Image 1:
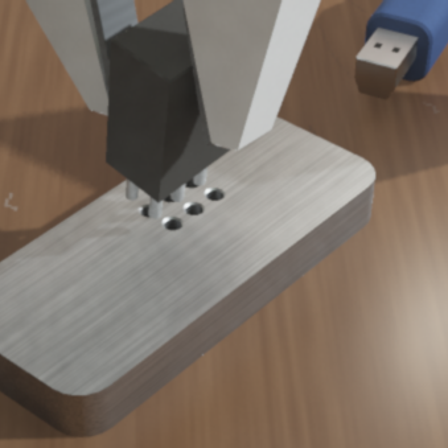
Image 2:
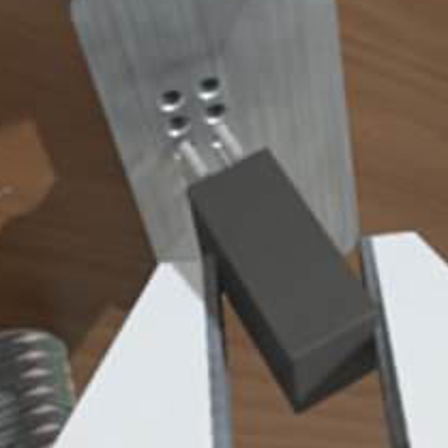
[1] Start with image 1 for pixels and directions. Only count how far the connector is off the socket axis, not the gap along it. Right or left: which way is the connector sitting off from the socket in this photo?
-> left
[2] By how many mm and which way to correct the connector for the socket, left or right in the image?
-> 3 mm right
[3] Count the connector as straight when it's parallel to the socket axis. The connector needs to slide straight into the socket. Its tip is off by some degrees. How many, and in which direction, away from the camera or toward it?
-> 11 degrees, away from the camera.
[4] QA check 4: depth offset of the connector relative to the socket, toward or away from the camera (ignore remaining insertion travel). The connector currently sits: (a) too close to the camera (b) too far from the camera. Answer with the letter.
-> a
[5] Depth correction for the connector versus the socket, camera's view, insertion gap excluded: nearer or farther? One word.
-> farther
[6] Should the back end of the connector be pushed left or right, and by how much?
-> Left, 5°
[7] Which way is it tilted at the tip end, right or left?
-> left
